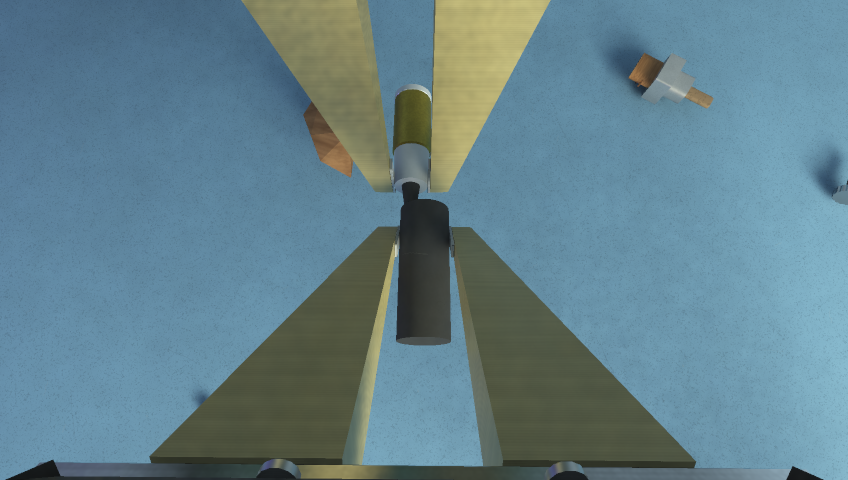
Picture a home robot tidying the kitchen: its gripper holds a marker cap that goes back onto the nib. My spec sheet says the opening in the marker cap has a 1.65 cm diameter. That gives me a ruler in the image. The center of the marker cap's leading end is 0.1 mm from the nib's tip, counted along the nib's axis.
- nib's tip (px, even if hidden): (410, 209)
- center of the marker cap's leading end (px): (424, 210)
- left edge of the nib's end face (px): (404, 209)
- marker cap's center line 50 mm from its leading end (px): (423, 335)
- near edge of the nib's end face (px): (410, 206)
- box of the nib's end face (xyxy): [404, 206, 415, 212]
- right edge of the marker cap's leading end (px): (448, 210)
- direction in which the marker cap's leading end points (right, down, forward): [0.01, -0.92, 0.39]
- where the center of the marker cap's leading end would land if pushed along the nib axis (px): (424, 209)
